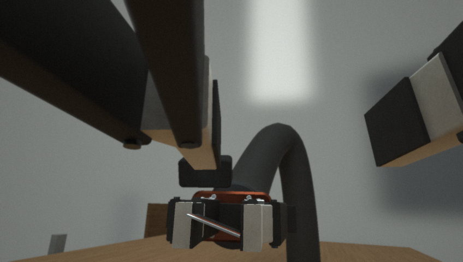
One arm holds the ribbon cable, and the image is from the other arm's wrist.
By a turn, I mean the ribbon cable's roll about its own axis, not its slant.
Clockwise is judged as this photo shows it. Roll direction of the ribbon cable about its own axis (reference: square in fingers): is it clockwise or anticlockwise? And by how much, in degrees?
19° clockwise

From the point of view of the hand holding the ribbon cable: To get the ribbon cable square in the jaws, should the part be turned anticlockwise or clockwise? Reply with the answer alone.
clockwise

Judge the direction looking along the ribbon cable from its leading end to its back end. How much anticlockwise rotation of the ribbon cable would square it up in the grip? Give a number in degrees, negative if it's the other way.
19

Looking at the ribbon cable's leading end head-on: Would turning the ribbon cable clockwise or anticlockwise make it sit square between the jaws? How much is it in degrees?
19° anticlockwise
